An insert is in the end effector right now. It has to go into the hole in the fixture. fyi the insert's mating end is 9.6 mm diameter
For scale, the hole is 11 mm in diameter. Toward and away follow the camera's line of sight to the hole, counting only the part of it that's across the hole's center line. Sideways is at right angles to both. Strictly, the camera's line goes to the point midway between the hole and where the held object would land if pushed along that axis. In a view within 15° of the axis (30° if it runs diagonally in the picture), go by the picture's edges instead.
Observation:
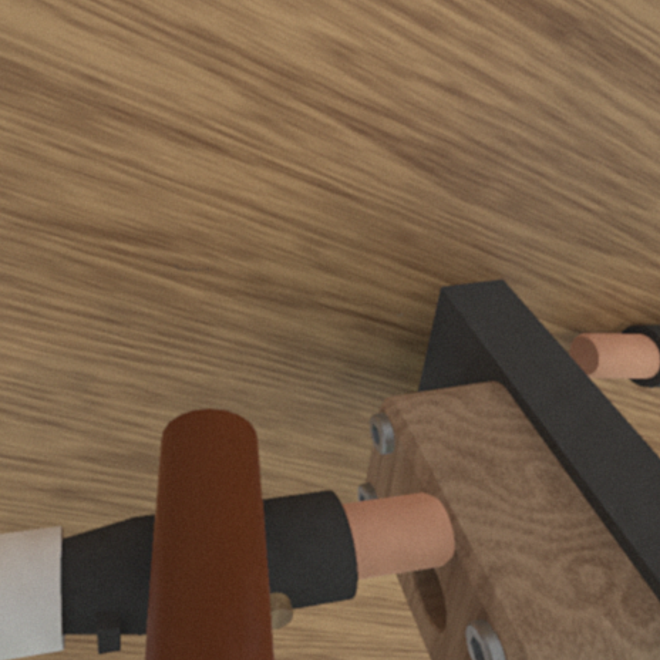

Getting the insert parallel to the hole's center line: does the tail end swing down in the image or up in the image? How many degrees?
1 degree down
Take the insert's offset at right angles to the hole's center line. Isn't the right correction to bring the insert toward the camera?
No
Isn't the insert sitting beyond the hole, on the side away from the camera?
No
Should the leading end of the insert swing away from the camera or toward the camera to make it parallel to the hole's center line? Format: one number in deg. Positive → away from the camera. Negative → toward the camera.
-2
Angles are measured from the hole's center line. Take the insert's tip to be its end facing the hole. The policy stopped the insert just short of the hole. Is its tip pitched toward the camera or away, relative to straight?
Its tip is pitched away from the camera.
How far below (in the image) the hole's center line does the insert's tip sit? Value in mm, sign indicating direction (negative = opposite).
-7.4
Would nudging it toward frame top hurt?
Yes
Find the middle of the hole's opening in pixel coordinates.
(427,588)
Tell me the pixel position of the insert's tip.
(439,527)
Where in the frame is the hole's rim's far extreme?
(416,589)
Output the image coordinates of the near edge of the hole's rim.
(440,587)
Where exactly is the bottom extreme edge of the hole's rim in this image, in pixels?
(439,630)
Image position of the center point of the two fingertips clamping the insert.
(209,510)
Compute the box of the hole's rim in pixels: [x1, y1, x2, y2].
[411, 549, 445, 630]
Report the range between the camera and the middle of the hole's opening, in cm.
13.1 cm
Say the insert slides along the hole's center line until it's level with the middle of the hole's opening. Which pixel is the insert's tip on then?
(441,526)
